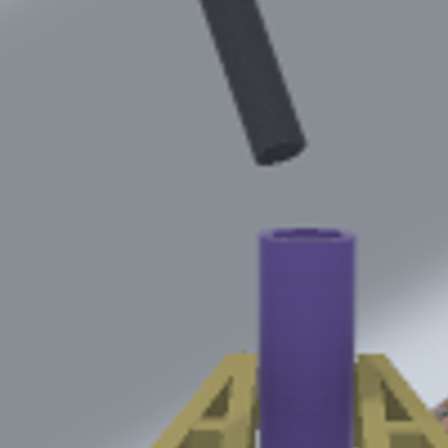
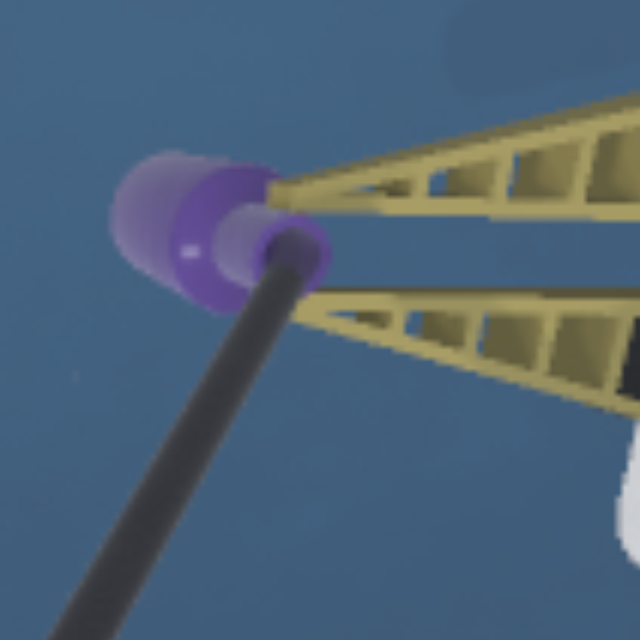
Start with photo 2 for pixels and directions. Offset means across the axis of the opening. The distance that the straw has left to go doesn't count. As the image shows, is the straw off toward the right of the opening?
No
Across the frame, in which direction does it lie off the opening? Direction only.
left
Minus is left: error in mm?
-3 mm
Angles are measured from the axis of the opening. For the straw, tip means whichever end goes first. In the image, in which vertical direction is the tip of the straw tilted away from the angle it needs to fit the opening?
Up
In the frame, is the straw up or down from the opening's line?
It's down from the line in the frame.
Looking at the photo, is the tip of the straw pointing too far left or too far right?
It's pointing too far right.
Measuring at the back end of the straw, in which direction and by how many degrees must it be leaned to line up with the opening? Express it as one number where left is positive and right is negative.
-23.6°
